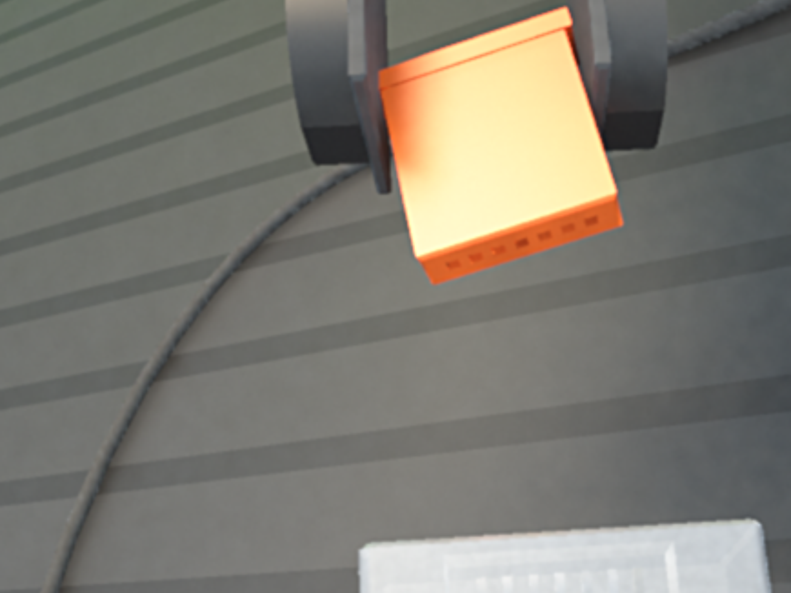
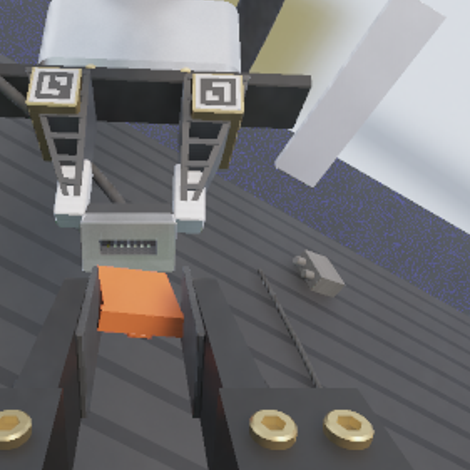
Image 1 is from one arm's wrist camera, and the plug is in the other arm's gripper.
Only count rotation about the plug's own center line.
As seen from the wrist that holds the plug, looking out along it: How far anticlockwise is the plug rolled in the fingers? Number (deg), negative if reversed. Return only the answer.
-12
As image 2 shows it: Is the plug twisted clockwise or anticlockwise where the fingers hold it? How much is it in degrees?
clockwise, 12°
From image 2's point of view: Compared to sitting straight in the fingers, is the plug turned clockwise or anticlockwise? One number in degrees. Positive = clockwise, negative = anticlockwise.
12
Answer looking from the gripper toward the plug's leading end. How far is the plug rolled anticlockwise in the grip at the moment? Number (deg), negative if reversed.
-12
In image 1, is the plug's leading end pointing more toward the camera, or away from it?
toward
